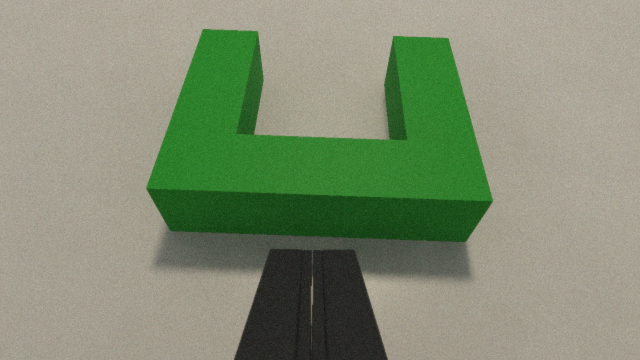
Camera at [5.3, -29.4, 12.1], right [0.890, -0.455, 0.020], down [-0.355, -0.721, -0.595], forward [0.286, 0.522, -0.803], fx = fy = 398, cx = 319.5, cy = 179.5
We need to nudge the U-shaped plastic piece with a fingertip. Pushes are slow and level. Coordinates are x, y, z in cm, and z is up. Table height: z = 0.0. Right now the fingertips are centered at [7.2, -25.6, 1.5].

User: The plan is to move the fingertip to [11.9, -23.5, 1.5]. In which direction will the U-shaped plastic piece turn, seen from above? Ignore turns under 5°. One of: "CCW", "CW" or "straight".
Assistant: CCW
